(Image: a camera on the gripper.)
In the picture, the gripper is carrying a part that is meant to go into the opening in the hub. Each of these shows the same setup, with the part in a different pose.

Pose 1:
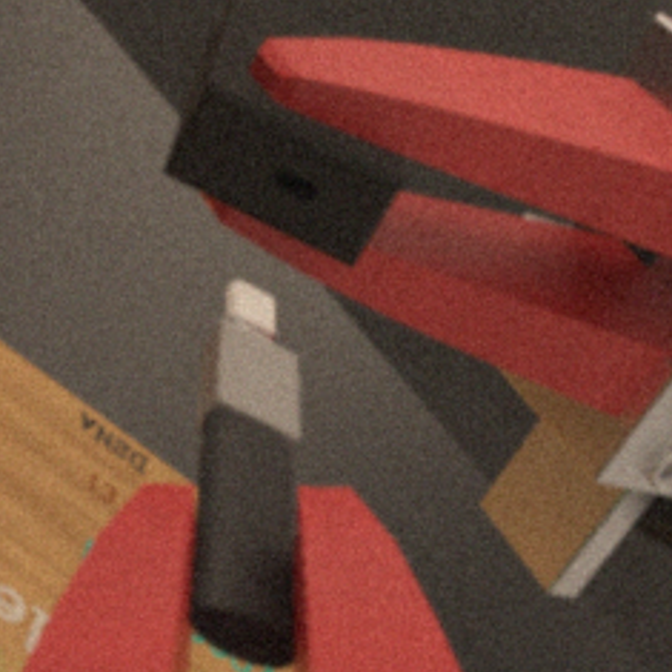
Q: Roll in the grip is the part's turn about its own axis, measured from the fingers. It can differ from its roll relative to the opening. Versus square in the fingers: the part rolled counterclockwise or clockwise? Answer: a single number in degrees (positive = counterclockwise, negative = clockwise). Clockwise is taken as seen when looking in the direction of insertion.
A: -29
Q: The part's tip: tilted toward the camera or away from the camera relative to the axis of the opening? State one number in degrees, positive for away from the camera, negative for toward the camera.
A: -1
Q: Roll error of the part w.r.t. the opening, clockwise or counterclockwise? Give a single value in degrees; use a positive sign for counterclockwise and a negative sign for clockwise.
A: -2
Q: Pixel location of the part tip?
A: (251, 295)
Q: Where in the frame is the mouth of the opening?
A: (294, 186)
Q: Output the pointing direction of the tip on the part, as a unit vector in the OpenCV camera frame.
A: [0.12, -0.54, 0.83]
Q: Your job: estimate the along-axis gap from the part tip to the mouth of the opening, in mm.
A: 23.3 mm

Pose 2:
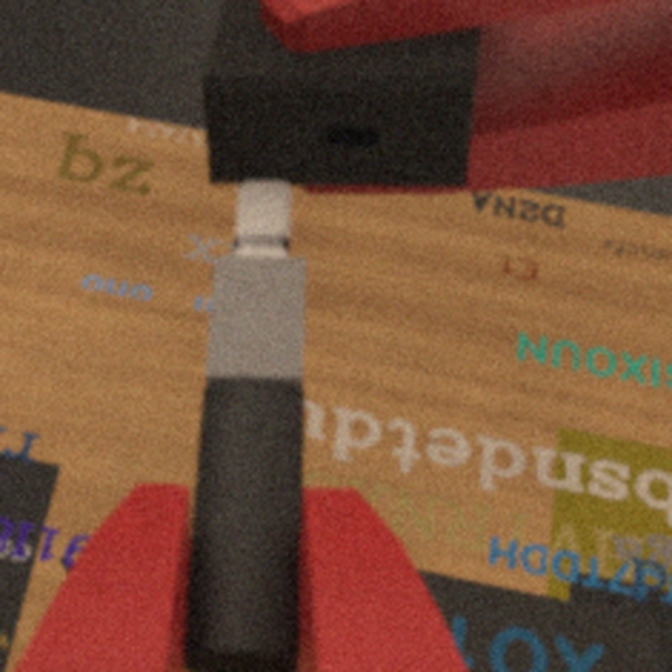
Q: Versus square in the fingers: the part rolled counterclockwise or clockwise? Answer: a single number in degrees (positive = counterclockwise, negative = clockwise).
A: 1
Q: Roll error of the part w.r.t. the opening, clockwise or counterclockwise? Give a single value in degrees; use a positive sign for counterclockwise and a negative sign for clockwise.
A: -3
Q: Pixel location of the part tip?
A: (264, 189)
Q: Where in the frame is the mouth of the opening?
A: (350, 139)
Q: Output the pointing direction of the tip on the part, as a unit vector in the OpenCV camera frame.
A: [0.12, -0.73, 0.67]
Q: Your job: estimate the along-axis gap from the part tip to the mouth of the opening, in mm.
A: 2.6 mm
